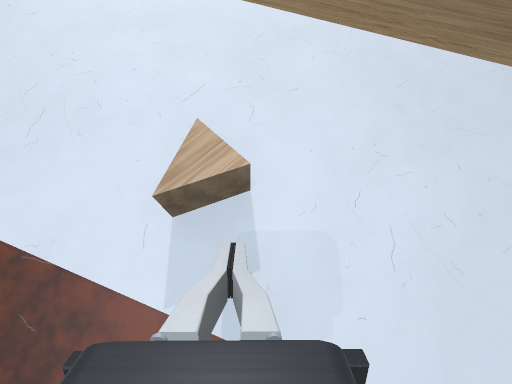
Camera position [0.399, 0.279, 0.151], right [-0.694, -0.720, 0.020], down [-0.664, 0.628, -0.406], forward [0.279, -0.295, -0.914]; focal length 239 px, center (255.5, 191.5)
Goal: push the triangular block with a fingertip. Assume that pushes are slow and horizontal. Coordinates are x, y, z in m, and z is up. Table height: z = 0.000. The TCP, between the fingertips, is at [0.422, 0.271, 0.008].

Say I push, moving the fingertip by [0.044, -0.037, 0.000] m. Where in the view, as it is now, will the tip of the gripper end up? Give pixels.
[230, 170]

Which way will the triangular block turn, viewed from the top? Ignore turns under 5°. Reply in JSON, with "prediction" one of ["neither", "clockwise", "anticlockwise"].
{"prediction": "anticlockwise"}

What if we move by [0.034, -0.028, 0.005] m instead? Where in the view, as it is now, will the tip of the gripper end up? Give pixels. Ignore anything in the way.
[229, 185]

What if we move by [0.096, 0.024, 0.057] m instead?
[43, 115]

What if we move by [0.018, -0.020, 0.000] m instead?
[238, 212]
